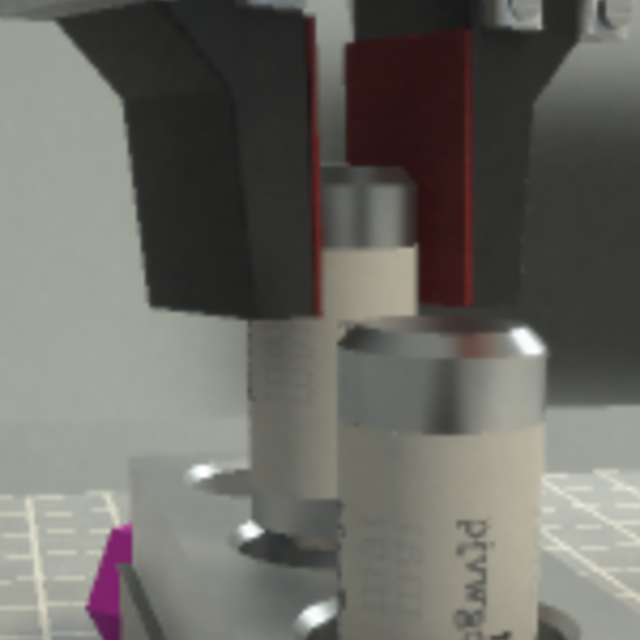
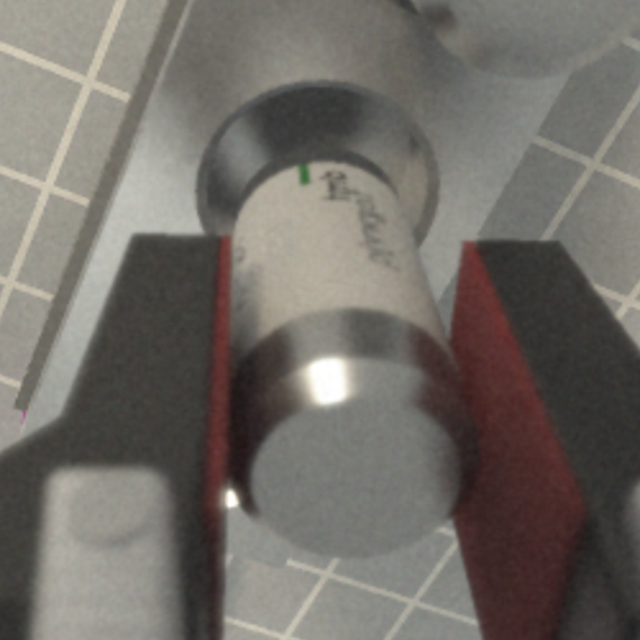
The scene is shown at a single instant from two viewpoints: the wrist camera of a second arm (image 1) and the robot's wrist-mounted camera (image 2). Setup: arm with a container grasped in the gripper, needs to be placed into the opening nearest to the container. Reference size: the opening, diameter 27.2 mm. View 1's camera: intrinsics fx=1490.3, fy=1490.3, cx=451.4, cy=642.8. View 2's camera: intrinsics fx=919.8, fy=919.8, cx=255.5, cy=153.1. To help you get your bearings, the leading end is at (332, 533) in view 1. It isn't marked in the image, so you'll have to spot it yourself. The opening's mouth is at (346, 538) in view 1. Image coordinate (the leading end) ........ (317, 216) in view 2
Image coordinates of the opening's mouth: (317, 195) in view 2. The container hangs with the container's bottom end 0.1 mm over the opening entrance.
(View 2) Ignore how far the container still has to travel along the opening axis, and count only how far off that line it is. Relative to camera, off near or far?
Far
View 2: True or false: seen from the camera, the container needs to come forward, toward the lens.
True
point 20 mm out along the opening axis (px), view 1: (346, 379)
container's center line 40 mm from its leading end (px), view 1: (331, 207)
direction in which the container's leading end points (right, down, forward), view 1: [-0.02, 0.95, 0.31]
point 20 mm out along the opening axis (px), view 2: (330, 282)
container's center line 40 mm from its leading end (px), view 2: (350, 439)
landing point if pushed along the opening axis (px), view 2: (317, 215)
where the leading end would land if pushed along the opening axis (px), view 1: (332, 534)
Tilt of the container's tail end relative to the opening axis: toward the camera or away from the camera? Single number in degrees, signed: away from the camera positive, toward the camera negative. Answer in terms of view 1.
0
